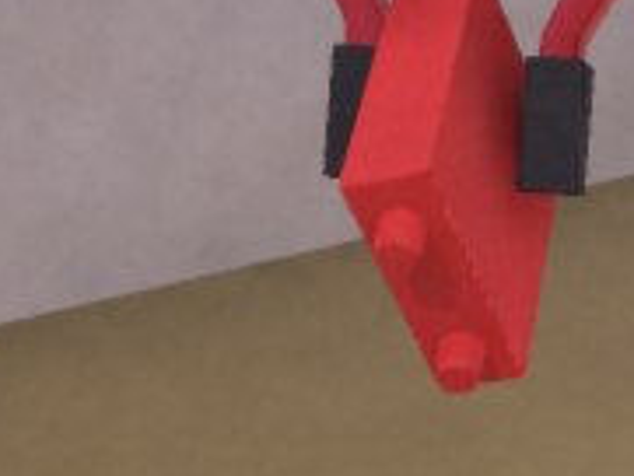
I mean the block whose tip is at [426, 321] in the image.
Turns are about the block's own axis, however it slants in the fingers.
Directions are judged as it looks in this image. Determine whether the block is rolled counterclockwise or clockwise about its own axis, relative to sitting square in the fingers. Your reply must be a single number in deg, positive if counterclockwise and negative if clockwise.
18.5

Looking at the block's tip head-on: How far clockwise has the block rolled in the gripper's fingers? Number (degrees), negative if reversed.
-18.5
